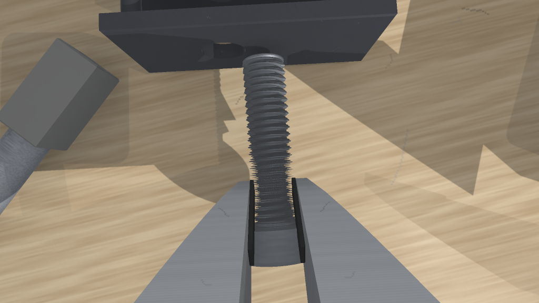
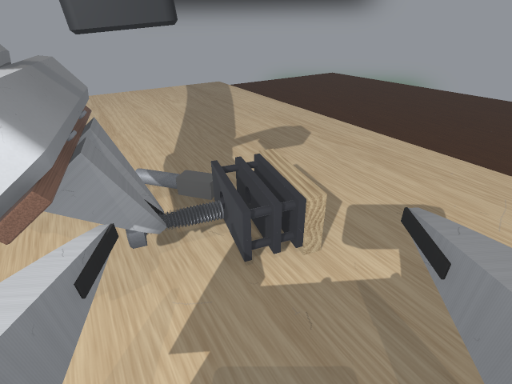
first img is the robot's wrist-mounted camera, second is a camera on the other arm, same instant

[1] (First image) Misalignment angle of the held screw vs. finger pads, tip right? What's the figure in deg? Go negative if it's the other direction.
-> -1

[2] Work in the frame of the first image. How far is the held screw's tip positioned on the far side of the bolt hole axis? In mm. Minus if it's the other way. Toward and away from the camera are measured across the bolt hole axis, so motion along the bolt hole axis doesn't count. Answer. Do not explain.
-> -1
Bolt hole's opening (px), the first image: (223, 51)
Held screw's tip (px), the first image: (263, 60)
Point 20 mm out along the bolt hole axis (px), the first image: (227, 121)
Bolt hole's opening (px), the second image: (222, 200)
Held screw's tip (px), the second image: (221, 209)
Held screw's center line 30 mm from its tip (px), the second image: (171, 219)
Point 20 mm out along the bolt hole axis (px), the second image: (191, 206)
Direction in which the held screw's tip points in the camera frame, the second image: [0.93, -0.18, 0.32]
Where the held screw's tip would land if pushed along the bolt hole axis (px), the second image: (226, 208)
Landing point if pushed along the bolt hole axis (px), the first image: (262, 48)

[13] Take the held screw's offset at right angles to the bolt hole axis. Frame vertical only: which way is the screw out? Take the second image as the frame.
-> Toward the bottom

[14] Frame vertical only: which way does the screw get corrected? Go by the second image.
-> Toward the top
